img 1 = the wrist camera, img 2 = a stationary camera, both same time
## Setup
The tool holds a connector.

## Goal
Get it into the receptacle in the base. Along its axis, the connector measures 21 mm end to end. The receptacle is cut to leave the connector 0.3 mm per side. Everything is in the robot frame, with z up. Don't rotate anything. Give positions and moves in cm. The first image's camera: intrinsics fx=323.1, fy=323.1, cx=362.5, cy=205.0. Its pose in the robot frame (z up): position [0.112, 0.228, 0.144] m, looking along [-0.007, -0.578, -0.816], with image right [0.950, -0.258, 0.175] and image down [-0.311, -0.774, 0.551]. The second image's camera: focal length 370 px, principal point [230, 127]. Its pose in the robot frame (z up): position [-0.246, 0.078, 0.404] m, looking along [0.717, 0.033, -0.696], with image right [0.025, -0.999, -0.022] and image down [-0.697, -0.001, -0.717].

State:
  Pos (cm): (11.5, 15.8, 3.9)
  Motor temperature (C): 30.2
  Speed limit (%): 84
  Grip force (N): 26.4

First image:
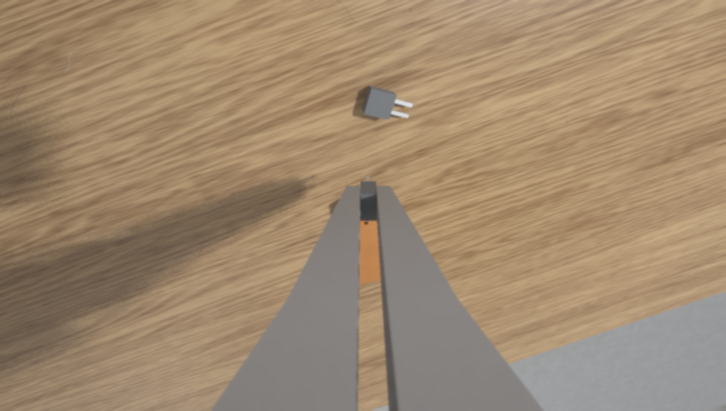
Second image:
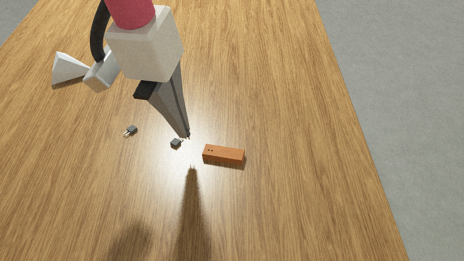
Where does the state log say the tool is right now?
(11.5, 15.8, 3.9)
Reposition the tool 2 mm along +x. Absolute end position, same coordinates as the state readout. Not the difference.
(11.7, 15.8, 3.9)
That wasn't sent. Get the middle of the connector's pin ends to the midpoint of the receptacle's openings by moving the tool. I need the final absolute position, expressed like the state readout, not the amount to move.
(10.9, 12.7, 2.2)
